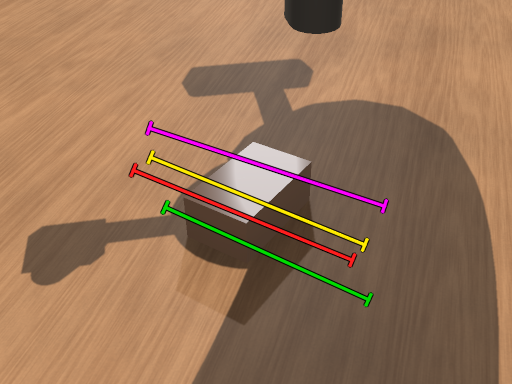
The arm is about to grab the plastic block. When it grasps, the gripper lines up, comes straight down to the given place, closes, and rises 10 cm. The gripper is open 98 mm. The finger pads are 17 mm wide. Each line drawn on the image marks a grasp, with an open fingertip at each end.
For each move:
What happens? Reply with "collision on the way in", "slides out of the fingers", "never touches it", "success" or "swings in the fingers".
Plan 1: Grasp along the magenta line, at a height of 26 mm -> never touches it
